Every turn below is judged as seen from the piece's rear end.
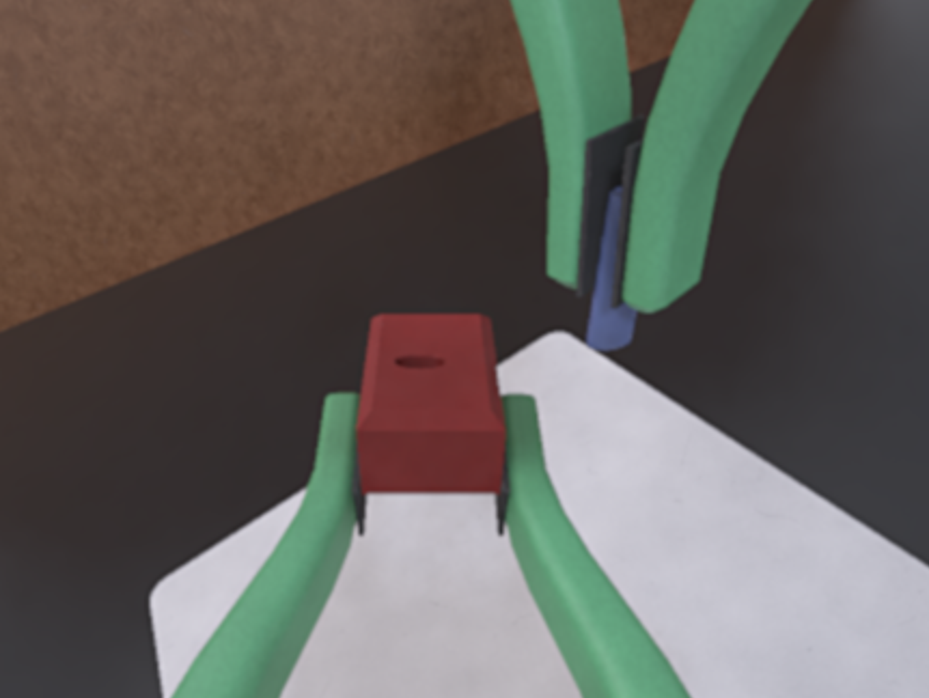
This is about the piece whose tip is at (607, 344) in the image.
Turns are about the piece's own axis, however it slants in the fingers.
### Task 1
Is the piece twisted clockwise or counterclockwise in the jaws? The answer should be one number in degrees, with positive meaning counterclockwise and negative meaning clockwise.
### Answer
-27
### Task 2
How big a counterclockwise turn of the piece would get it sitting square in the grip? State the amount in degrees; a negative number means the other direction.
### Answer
+27
